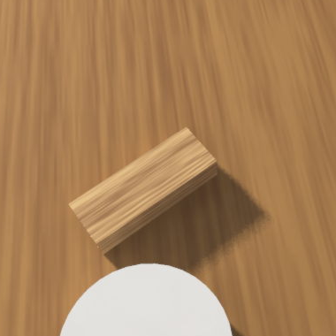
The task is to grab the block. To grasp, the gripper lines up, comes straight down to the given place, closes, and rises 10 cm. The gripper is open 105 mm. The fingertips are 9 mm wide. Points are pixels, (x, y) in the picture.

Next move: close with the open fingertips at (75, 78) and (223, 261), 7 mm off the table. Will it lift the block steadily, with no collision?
Yes.
